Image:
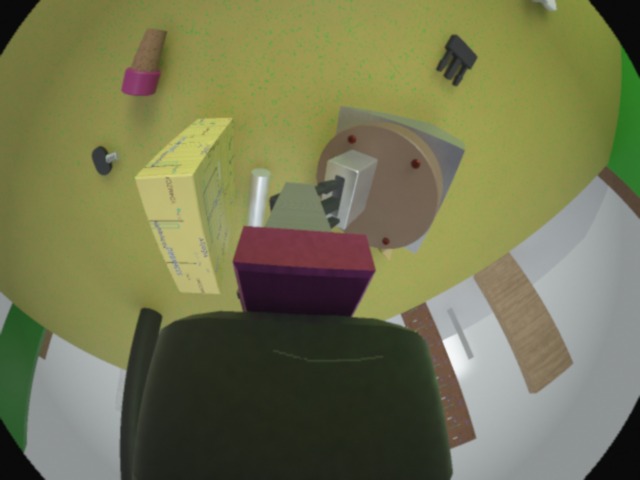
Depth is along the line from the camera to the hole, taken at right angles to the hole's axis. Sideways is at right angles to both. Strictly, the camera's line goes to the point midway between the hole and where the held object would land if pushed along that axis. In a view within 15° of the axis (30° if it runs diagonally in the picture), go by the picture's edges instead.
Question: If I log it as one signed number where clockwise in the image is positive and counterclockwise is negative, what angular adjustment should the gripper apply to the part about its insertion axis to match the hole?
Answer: 12°
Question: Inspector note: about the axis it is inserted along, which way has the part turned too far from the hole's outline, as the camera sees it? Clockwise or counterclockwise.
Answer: counterclockwise
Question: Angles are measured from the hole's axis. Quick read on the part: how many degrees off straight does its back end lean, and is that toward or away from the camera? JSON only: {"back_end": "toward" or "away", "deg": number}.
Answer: {"back_end": "away", "deg": 4}
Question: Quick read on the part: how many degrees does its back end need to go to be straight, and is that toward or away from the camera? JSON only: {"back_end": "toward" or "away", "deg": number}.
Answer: {"back_end": "toward", "deg": 4}
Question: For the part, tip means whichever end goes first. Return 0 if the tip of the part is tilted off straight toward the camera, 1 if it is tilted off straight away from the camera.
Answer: 0
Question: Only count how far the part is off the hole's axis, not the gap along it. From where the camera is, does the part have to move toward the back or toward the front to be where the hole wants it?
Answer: back
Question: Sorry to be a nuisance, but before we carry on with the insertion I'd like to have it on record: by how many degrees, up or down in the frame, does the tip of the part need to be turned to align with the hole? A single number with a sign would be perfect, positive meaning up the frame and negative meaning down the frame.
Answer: +7°
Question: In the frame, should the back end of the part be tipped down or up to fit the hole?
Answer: down
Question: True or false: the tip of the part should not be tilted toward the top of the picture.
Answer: False
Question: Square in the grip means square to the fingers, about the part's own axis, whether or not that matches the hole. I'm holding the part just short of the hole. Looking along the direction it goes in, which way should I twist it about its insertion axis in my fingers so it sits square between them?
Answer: Clockwise
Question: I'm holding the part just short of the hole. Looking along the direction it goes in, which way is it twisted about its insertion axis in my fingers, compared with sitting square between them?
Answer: Counterclockwise
